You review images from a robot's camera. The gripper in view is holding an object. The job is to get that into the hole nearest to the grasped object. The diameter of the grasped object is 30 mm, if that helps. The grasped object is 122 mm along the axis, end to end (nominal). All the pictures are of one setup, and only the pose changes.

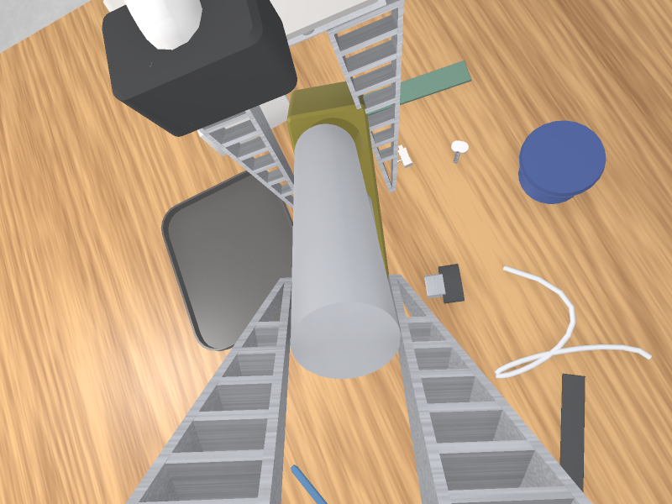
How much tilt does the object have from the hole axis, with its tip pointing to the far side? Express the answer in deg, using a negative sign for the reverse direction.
0
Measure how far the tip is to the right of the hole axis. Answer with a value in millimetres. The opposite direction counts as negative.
-4
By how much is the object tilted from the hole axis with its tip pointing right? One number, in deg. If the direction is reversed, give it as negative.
-2
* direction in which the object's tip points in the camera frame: [-0.07, -0.58, 0.81]

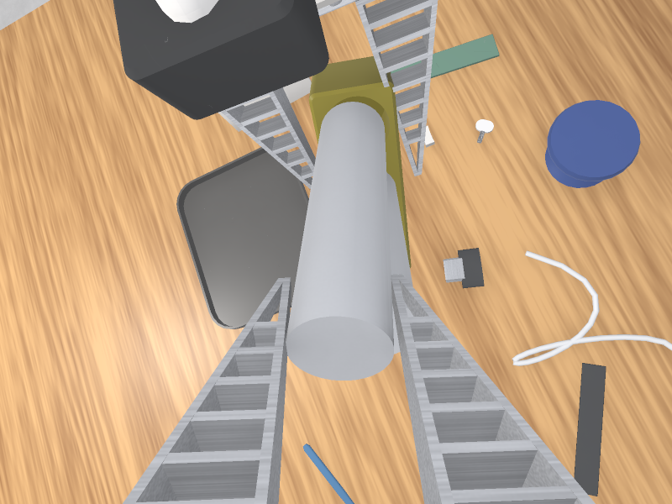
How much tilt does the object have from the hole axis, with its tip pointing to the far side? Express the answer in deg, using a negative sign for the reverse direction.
-4
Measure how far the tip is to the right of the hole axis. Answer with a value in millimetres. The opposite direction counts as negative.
-2
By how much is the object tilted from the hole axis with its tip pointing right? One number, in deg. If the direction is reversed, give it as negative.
3
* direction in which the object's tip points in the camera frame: [0.05, -0.68, 0.74]

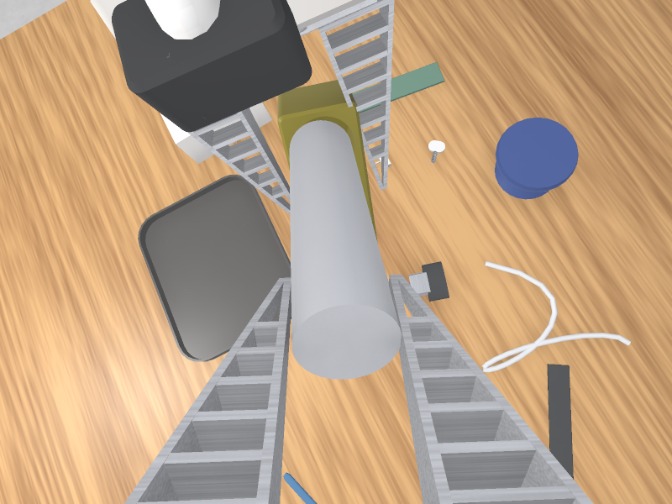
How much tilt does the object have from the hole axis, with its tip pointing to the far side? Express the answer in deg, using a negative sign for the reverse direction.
-2
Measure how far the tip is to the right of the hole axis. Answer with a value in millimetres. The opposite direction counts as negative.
-2
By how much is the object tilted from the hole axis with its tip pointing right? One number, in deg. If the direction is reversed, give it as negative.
1
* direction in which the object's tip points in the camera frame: [-0.09, -0.60, 0.80]

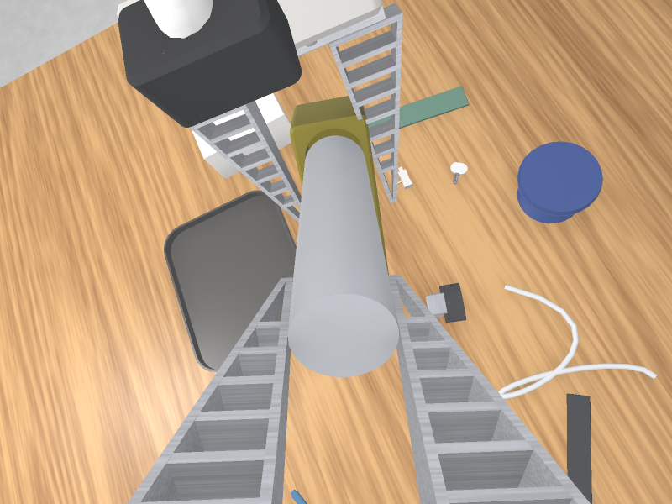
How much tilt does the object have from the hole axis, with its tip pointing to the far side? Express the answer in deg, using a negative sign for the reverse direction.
0
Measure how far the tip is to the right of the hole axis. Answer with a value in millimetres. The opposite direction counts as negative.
0
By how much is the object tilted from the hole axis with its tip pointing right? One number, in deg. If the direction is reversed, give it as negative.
0
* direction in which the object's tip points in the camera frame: [-0.02, -0.53, 0.85]

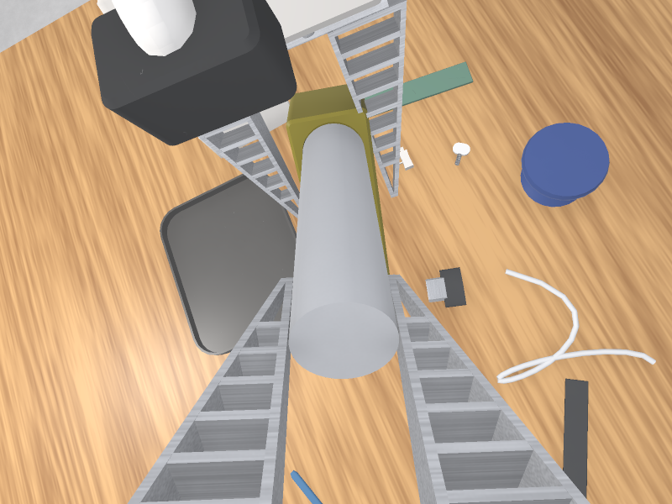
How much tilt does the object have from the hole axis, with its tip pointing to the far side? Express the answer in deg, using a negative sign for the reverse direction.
0
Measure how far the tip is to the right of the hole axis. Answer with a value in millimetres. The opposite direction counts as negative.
0
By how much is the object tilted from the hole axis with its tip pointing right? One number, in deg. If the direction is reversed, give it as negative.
0
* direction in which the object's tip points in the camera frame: [-0.03, -0.59, 0.81]
